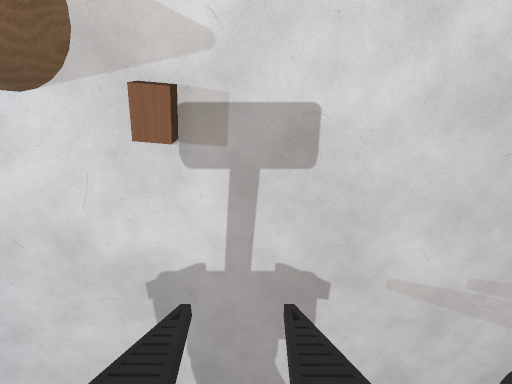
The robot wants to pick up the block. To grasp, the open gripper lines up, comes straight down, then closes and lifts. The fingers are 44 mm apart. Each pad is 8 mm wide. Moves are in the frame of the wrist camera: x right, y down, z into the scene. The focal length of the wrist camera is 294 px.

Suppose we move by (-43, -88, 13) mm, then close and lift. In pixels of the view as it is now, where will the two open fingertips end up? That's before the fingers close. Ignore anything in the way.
(113, 131) and (197, 130)

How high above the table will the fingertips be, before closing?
8 mm

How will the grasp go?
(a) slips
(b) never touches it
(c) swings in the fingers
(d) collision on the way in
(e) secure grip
e

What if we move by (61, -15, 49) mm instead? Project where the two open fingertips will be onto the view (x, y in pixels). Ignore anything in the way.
(302, 255) and (371, 255)

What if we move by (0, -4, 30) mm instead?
(202, 282) and (278, 282)
